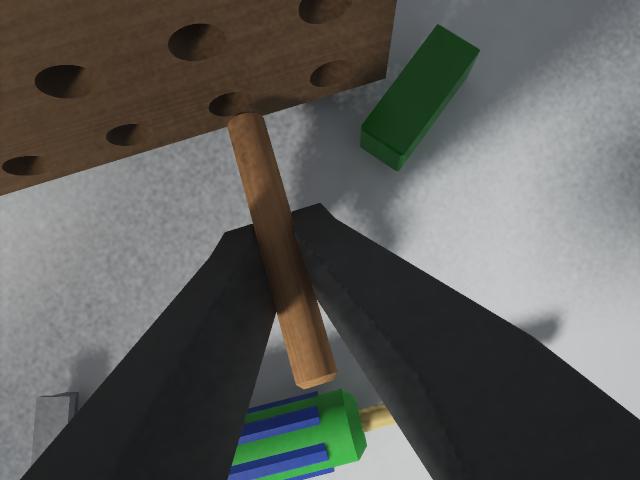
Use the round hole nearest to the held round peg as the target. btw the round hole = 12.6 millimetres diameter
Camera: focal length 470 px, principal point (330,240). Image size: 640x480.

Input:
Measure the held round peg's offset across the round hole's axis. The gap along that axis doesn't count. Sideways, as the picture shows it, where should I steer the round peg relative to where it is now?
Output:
Further left

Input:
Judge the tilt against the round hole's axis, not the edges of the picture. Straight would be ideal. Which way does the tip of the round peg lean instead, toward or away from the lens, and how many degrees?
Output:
Away from the lens, 5°

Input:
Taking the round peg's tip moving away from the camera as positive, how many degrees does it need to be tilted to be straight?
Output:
-5°

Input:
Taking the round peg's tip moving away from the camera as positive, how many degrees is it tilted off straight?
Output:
5°
